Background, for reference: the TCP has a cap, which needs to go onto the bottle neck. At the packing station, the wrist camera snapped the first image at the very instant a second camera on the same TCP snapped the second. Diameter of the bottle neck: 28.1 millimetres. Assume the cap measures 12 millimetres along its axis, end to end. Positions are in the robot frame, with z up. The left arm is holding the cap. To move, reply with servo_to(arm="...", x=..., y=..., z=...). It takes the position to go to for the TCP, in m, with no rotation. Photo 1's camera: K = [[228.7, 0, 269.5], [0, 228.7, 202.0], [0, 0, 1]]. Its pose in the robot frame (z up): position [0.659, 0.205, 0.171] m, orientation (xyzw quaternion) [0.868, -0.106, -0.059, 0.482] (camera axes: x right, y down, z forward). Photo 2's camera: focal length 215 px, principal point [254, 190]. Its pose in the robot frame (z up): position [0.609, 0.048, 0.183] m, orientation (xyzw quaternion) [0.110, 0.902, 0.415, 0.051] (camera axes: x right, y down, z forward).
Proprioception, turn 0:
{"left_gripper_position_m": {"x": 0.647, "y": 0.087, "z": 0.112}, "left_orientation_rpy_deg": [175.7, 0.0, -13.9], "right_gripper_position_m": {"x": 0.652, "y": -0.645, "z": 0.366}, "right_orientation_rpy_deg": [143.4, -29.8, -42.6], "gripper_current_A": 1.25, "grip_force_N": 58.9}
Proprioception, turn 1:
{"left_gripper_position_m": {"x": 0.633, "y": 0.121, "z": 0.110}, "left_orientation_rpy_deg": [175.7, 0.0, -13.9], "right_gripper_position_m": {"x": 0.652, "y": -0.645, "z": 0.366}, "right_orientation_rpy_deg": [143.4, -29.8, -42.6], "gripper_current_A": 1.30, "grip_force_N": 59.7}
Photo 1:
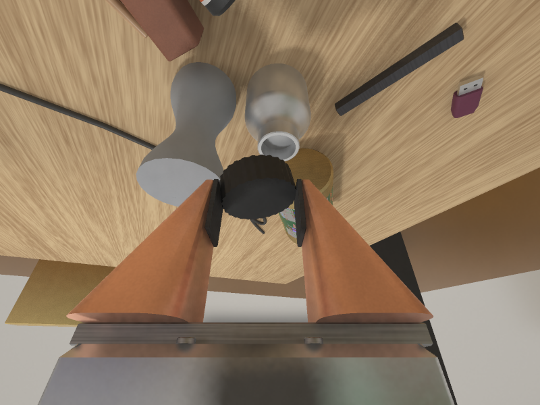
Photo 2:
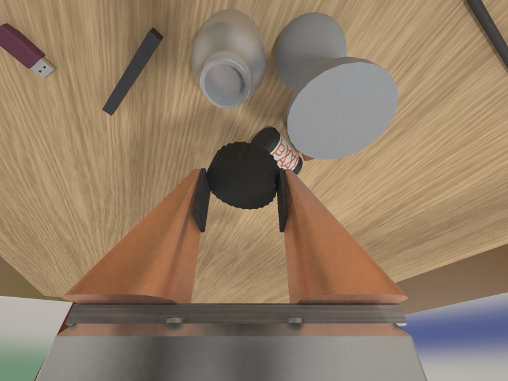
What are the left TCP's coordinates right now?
{"x": 0.633, "y": 0.121, "z": 0.110}
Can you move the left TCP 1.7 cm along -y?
servo_to(arm="left", x=0.633, y=0.104, z=0.110)
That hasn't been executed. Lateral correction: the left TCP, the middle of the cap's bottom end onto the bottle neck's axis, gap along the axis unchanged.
servo_to(arm="left", x=0.639, y=0.096, z=0.110)
